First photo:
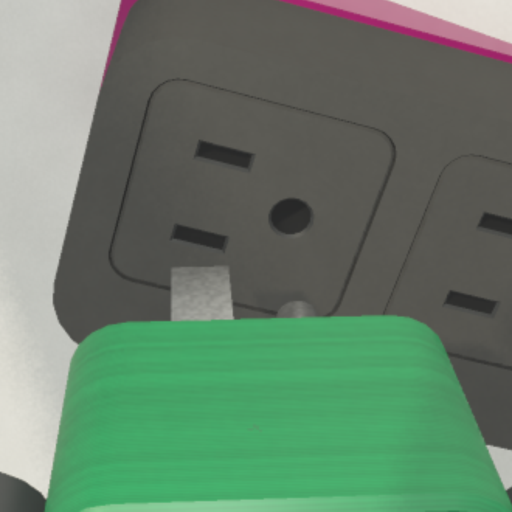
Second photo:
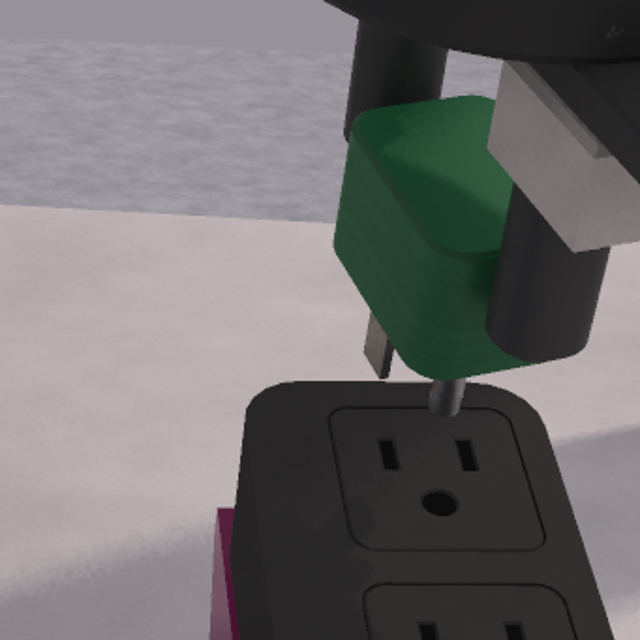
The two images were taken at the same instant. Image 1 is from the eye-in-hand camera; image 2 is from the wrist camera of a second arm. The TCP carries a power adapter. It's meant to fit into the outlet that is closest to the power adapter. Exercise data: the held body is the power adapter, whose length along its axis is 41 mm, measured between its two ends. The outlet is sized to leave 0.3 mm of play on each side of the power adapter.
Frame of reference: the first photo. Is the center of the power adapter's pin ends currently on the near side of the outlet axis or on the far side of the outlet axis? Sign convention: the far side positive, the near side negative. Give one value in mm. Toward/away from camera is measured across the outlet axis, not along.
4
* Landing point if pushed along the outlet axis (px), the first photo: (242, 232)
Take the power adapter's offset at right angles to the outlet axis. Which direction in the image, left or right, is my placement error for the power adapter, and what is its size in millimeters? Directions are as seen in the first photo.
Left, 1 mm
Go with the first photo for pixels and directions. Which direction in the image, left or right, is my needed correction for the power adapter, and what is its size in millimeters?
Right, 1 mm
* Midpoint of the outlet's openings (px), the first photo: (248, 207)
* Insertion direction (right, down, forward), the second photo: [-0.04, 0.81, 0.58]
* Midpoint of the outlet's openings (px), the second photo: (433, 476)
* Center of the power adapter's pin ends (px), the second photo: (427, 382)
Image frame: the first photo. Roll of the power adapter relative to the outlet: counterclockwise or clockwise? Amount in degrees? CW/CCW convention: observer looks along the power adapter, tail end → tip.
Counterclockwise, 15°
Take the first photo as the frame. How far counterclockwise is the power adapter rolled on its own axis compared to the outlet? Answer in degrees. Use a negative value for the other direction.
15
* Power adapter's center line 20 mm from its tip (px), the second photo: (447, 282)
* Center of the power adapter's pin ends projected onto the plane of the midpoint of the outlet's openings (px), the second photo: (409, 476)
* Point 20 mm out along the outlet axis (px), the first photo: (253, 290)
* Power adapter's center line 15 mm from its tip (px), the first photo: (255, 403)
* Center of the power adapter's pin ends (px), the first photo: (245, 317)
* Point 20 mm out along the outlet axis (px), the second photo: (451, 380)
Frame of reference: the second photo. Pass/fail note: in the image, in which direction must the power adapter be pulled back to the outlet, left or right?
Right
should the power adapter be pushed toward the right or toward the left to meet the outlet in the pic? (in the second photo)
toward the right
